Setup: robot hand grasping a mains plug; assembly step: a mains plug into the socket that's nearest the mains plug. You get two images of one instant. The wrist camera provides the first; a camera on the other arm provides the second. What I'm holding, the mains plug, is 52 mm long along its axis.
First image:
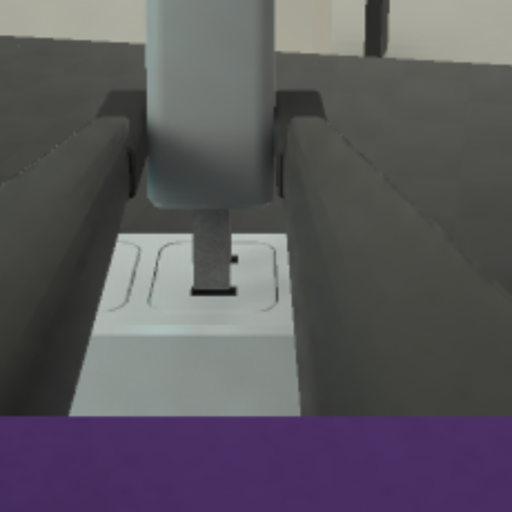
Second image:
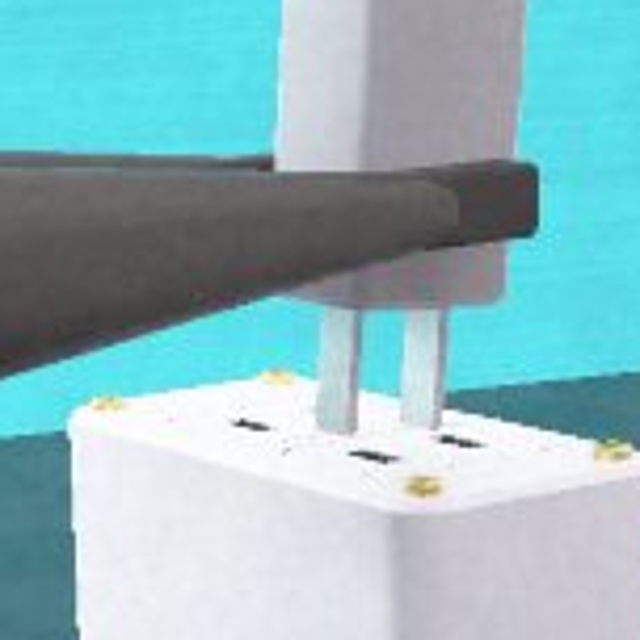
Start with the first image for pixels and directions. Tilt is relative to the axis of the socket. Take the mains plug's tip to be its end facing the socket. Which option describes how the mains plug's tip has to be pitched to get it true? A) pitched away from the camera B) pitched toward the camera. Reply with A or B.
A
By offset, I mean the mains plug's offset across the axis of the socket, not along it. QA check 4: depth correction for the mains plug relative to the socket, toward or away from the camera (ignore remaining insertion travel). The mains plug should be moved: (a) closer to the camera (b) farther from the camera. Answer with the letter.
b
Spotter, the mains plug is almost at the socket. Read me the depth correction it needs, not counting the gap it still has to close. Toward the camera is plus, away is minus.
-5.7 mm
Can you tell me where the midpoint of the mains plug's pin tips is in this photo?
x=213, y=273
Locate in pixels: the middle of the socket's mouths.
x=215, y=274
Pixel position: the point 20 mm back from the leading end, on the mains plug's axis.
x=212, y=165
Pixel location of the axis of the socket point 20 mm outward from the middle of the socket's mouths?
x=214, y=173
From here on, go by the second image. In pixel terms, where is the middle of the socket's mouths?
x=416, y=448
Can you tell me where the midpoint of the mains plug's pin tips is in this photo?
x=378, y=430
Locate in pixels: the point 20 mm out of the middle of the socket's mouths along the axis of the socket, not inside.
x=417, y=283
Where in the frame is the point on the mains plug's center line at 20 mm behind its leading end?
x=388, y=261
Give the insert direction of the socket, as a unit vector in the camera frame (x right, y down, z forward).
[0.05, 0.94, 0.35]
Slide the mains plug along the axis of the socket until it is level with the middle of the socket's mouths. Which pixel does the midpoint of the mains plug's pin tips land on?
x=378, y=455
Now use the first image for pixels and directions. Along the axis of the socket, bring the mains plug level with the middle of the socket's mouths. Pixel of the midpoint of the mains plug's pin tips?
x=213, y=289
